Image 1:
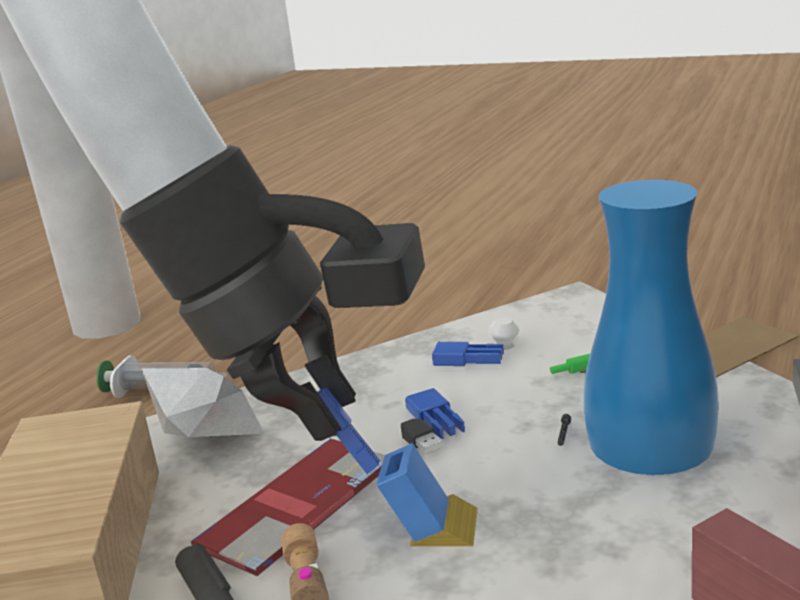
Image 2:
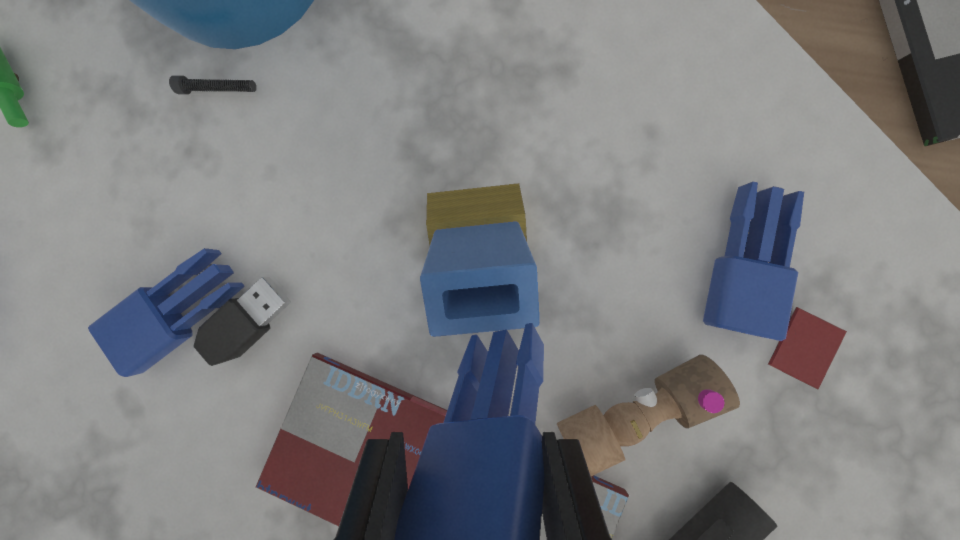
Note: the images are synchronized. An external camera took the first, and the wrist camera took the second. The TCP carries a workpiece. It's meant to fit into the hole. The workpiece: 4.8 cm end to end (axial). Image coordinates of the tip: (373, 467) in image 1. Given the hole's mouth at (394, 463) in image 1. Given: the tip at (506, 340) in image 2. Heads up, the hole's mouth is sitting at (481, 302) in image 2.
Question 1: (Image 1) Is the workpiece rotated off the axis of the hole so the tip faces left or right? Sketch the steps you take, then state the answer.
Tip at (373, 467)
20 mm back along its center line: (349, 436)
If it were straight, that would be at (353, 436)
The difference has a component of 3.2 px left
At about 2.01 px/mm, that's 3.2 / 2.01 = 1.6 mm
Its tail end leans asin(1.6 / 20) = 5° that way, so its tip points right
So: Right
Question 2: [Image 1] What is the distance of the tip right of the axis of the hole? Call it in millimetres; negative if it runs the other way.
-9.7
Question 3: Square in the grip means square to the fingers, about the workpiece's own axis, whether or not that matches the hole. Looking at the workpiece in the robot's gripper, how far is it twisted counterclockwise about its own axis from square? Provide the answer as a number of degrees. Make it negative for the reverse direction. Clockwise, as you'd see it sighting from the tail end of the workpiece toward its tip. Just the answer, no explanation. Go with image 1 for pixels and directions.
28
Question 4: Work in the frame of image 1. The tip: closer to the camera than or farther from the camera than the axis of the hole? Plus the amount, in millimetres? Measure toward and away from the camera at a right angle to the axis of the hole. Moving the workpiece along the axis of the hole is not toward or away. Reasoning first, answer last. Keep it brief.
Image 1: tip at (373, 467), hole at (394, 463)
Image 2: tip at (506, 340), hole at (481, 302)
Let g be the gap along the axis, d the offset away from image 1's camera, and s the offset to the right in image 1
s ≈ -9.7 mm
In image 1 it looks 4.2 mm out along the axis: 0.91 g + 0.41 d = 4.2
In image 2 it looks 5.7 mm across the axis (right is positive): -0.87 d - 0.49 s = 5.7
Solving: g = 5.1 mm, d = -1.1 mm
So: 1.1 mm closer
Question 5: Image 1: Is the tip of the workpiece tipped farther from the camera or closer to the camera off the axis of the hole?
Closer
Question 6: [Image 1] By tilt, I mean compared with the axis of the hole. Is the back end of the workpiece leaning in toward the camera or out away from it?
away
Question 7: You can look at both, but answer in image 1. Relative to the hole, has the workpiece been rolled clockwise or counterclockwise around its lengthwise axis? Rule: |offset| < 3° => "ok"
Counterclockwise
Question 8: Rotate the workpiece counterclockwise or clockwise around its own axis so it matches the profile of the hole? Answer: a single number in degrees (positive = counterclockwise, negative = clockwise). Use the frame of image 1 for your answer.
-20
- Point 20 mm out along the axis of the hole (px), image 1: (374, 433)
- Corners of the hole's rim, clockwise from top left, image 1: (390, 456), (403, 450), (398, 470), (385, 476)
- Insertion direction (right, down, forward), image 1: [0.51, 0.82, 0.28]
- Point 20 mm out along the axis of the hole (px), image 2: (483, 348)
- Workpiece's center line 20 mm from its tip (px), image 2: (491, 412)
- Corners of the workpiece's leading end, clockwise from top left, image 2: (470, 335), (532, 322), (544, 345), (484, 356)
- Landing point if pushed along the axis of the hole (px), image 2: (505, 329)
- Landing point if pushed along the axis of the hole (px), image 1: (379, 475)
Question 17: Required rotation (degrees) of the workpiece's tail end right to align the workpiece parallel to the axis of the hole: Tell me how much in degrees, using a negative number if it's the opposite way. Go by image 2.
14
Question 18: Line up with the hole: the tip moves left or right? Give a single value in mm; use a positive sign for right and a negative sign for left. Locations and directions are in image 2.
-5.3
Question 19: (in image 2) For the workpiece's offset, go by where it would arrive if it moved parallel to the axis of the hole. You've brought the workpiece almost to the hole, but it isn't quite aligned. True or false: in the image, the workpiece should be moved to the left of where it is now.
True
